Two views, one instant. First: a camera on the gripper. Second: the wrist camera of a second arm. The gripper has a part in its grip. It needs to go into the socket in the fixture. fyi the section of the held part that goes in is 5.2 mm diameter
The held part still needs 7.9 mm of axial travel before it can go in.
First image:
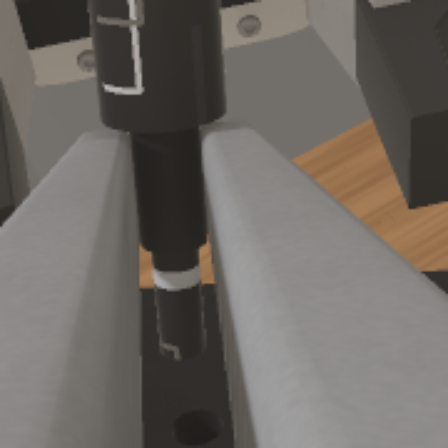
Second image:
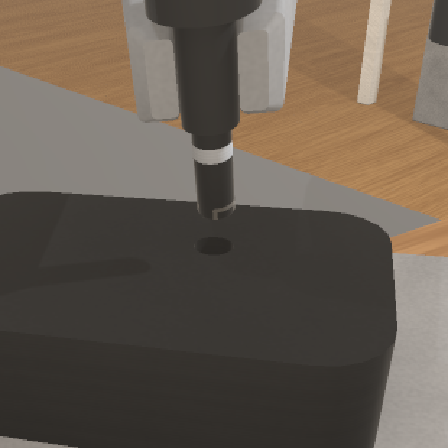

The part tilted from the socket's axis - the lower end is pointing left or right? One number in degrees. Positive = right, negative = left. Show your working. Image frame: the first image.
Lower end at (183, 349)
30 mm back along its center line: (161, 93)
If it were straight, that would be at (138, 114)
The difference has a component of 27.2 px right
At about 9.81 px/mm, that's 27.2 / 9.81 = 2.8 mm
Its rear end leans asin(2.8 / 30) = 5° that way, so its lower end points left
Answer: -5
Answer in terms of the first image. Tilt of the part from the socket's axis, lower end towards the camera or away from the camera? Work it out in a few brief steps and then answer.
If it were straight, the part would be seen about 52° from end-on
It's seen about 62° from end-on
Its rear end leans 62 - 52 = 10° away from the camera, so its lower end points towards the camera
Answer: towards
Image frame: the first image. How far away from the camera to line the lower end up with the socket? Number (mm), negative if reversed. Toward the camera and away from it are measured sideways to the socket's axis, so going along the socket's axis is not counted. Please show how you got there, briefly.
The first image: lower end at (183, 349), socket at (197, 427)
The second image: lower end at (216, 209), socket at (213, 245)
Let g be the gap along the axis, d the offset away from the first image's camera, and s the offset to the right in the first image
s ≈ 0.1 mm
In the first image it looks 8.8 mm out along the axis: 0.75 g + 0.66 d = 8.8
In the second image it looks 5.1 mm out along the axis: 0.89 g - 0.45 d - 0.04 s = 5.1
Solving: g = 7.9 mm, d = 4.3 mm
Answer: -4.3
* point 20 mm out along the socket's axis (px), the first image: (169, 284)
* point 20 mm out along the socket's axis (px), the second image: (217, 112)
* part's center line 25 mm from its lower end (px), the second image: (204, 29)
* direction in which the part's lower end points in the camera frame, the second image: [0.13, 0.71, 0.70]
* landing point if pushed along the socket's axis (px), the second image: (214, 259)
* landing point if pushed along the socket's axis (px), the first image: (193, 402)
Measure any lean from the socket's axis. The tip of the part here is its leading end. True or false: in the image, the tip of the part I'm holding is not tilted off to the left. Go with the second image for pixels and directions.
True
